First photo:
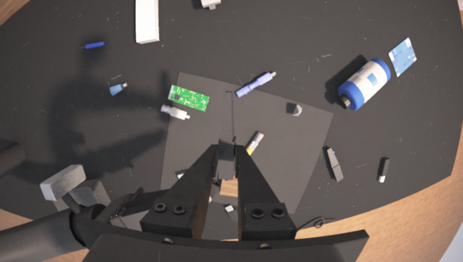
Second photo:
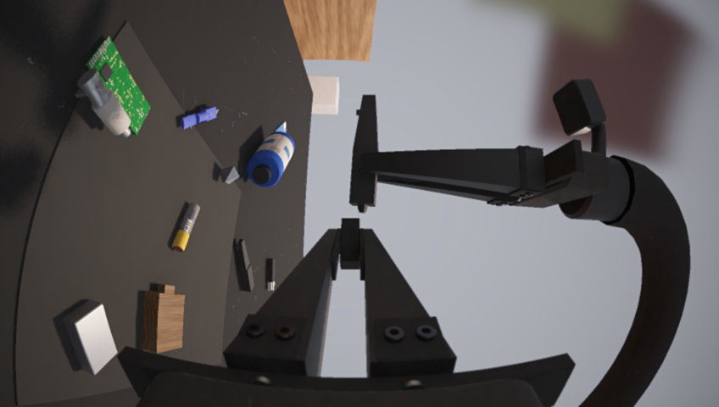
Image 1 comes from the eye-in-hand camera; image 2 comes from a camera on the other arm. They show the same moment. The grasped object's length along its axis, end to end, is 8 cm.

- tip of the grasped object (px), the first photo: [226, 180]
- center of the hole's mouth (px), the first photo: [216, 183]
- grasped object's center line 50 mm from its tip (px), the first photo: [227, 127]
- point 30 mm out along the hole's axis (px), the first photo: [232, 158]
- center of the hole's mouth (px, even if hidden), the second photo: [350, 222]
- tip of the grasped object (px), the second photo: [362, 212]
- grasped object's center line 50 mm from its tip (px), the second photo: [366, 136]
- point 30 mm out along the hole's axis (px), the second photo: [351, 184]
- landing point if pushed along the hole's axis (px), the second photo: [362, 228]
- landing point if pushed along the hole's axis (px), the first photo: [220, 189]
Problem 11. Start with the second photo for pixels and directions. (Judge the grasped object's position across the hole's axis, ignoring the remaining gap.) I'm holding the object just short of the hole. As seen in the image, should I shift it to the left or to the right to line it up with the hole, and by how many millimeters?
To the left, 7 mm
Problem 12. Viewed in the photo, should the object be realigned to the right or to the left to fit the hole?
Left
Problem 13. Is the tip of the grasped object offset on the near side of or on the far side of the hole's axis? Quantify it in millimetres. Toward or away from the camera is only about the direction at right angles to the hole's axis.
far side, 5 mm
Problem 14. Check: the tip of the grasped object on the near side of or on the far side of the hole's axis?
far side
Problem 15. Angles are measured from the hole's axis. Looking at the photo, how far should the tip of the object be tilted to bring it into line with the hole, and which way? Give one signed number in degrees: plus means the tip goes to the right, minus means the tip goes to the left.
3°
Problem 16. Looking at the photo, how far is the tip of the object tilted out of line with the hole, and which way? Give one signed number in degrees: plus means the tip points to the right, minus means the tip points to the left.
-3°
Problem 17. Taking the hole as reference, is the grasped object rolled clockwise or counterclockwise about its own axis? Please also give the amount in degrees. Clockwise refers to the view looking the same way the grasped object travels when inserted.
Can't tell exactly from this view: somewhere between 23° clockwise and 12° counterclockwise. I'd look again from closer, or from another side.
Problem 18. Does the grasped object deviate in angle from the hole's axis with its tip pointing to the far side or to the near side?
far side
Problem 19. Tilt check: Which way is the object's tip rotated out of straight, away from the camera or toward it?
The tip is rotated 30° away from the camera.
